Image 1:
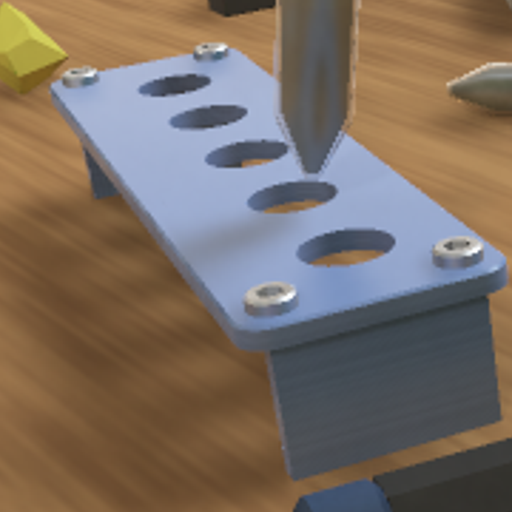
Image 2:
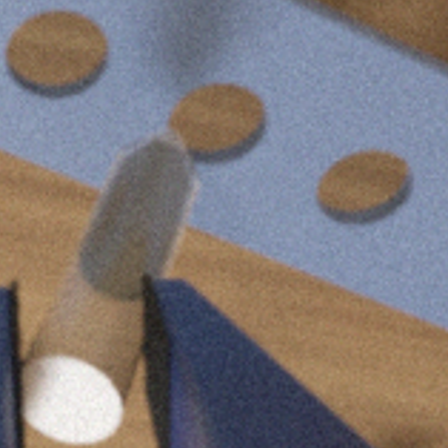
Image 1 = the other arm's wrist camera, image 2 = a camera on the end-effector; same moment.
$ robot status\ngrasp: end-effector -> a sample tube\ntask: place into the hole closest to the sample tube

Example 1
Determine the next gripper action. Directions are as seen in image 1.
Tilt the sample tube's rear end 9° to the left and 17° further from the camera, pivoting on its tip. Move the sample tube 3 mm to the left and 6 mm further from the camera. Then slide it straight in.
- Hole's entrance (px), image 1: [292, 196]
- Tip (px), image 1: [311, 174]
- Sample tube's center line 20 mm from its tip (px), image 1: [316, 41]
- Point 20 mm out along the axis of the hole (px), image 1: [268, 52]
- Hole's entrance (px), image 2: [217, 124]
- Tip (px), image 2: [171, 137]
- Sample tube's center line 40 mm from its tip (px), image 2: [87, 347]
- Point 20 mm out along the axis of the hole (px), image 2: [244, 230]
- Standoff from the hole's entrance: 5 mm
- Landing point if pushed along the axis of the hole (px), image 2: [166, 114]
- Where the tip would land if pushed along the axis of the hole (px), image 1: [317, 207]
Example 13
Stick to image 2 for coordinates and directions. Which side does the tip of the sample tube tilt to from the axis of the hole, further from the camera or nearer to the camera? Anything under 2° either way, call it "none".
Further
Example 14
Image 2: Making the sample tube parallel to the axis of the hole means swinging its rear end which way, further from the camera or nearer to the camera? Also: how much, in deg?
Further, 10°
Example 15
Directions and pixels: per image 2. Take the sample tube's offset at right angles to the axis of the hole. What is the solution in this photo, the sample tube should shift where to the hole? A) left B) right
B
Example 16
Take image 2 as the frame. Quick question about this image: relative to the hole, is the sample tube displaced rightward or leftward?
It's displaced leftward.
